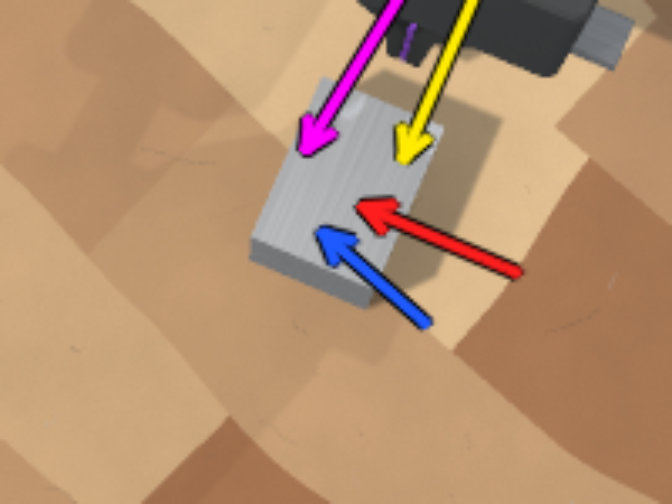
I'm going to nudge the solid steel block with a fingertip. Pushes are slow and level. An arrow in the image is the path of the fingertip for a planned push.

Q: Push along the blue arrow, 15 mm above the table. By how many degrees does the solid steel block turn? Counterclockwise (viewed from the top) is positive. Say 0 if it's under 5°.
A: -35
